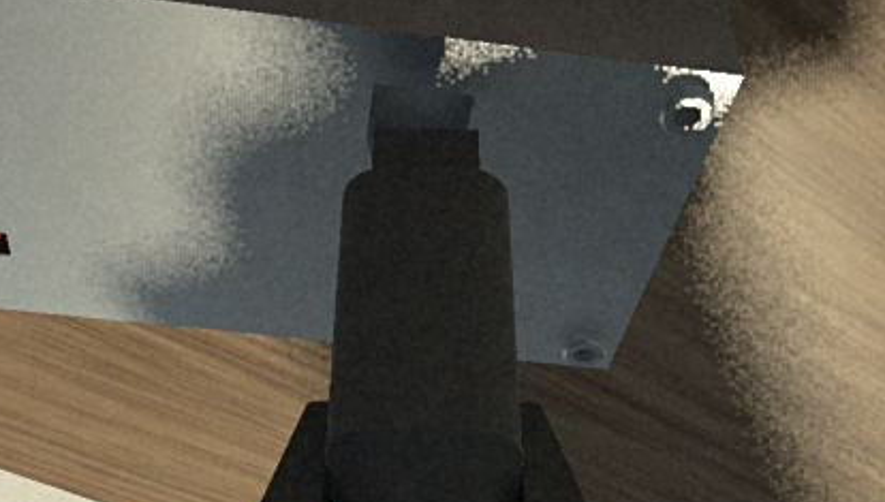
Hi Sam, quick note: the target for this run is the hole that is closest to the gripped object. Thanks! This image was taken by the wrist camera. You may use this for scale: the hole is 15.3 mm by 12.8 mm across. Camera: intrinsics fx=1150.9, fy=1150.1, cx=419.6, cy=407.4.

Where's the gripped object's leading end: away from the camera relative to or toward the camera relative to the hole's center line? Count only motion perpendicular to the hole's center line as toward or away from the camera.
Toward
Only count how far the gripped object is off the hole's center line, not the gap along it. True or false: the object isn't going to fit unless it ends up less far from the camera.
False
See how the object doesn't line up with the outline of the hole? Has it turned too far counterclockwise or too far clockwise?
counterclockwise
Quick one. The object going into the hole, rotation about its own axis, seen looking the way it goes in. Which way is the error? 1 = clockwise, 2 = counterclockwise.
2
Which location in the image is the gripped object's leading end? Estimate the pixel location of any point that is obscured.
[425, 174]
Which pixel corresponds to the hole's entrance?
[415, 136]
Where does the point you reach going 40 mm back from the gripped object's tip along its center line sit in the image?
[423, 444]
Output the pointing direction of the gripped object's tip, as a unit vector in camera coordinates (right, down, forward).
[0.01, -0.81, 0.59]
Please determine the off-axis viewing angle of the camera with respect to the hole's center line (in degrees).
41°
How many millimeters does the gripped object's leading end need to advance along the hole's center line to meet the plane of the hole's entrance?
11 mm
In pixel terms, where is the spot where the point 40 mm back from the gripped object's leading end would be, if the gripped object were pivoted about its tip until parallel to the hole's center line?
[423, 447]
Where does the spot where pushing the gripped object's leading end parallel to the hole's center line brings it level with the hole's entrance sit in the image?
[426, 115]
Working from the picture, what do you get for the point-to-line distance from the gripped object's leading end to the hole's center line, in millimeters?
4 mm
